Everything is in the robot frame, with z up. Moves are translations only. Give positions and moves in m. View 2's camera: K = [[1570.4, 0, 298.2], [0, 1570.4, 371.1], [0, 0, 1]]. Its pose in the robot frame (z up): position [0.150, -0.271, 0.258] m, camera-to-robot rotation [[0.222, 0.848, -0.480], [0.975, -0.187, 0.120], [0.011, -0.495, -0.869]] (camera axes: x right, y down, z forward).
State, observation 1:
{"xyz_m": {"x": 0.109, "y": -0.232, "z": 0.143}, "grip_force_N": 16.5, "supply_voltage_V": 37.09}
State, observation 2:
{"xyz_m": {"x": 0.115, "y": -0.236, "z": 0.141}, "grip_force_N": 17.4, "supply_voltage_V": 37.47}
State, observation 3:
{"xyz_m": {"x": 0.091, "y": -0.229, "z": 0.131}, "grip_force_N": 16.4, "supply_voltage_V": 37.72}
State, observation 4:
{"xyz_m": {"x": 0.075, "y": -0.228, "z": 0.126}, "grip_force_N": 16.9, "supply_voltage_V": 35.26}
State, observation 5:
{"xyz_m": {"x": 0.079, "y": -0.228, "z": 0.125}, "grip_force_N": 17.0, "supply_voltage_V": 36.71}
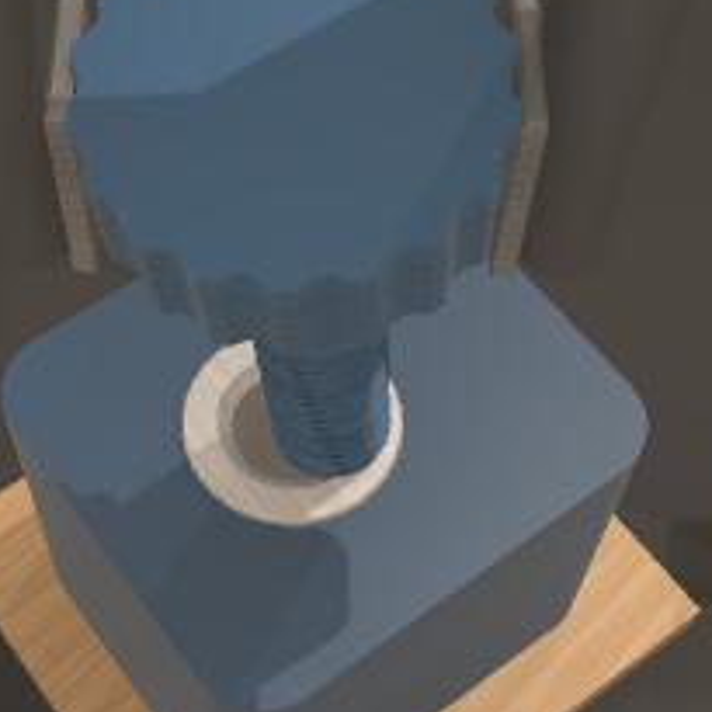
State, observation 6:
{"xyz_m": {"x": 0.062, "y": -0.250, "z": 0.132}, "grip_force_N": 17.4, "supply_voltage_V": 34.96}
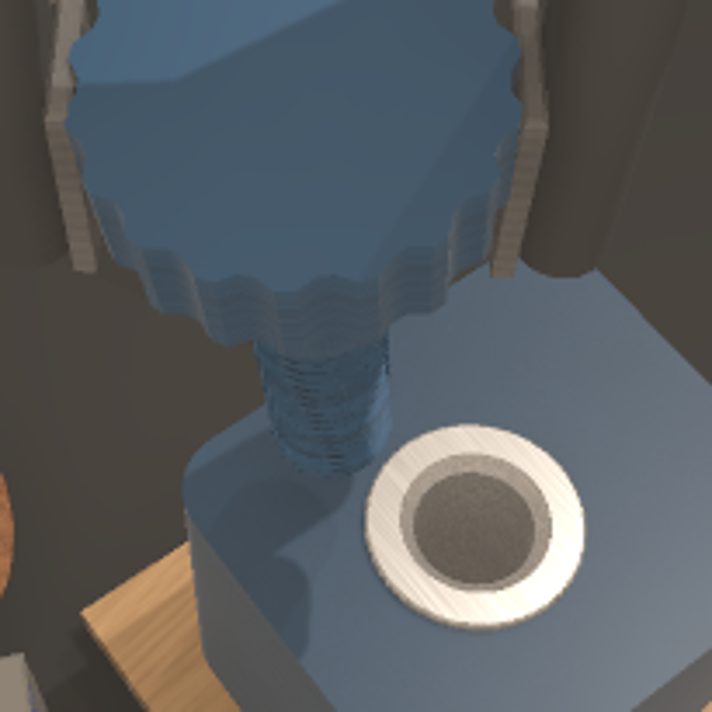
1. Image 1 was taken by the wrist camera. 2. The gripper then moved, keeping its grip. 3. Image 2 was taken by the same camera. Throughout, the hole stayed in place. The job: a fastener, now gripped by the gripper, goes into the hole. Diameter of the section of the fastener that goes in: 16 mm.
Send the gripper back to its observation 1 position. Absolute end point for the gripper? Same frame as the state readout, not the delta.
{"x": 0.109, "y": -0.232, "z": 0.143}
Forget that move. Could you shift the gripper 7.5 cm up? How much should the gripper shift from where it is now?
{"x": 0.000, "y": 0.000, "z": 0.075}
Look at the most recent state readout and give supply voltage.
34.96 V
